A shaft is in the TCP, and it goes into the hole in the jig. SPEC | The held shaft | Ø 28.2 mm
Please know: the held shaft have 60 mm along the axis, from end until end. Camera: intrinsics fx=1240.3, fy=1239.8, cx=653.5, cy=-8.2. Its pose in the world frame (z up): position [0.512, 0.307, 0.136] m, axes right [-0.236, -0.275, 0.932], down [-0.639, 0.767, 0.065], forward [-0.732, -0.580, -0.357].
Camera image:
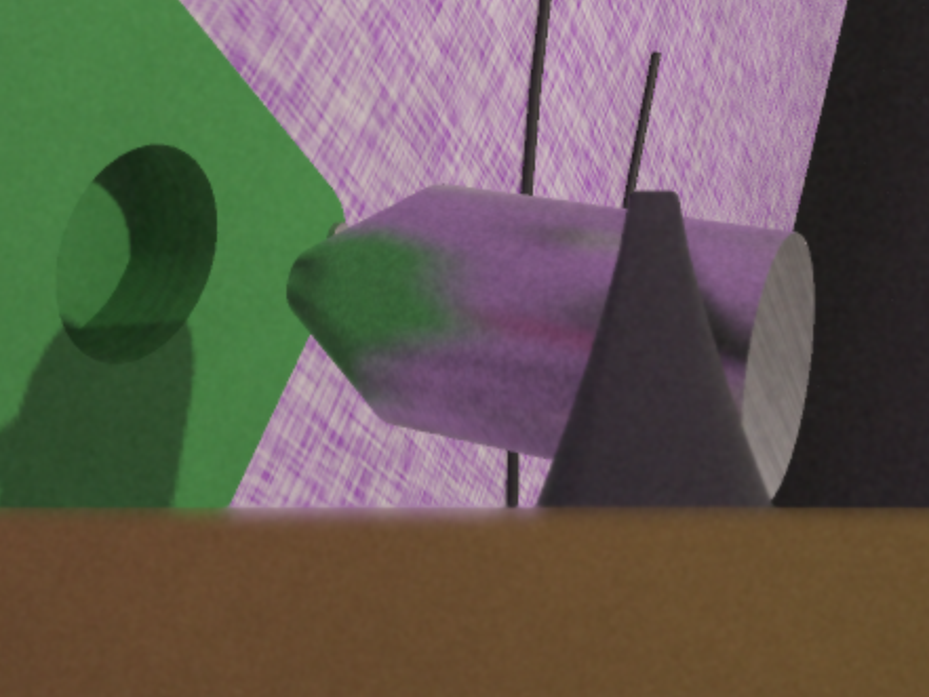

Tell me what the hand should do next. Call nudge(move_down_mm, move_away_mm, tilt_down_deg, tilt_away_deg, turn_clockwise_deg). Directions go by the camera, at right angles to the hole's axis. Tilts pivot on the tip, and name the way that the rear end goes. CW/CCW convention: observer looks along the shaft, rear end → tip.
nudge(0.1, 0.0, 0, 0, 0)

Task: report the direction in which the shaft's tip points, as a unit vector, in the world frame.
[0.00, 0.00, -1.00]

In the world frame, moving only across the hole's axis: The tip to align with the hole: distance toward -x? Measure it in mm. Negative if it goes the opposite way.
0

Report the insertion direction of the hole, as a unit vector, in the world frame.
[0.00, 0.00, -1.00]

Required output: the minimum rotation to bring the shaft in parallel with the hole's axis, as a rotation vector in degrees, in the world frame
[0, 0, 0]
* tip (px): (308, 281)
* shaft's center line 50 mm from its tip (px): (688, 349)
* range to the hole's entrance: 17.9 cm
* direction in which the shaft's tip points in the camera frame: [-0.93, -0.06, 0.36]
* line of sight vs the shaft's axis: 55.5°
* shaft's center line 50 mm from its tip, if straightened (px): (688, 349)
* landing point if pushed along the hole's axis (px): (143, 252)
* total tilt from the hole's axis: 0.1°
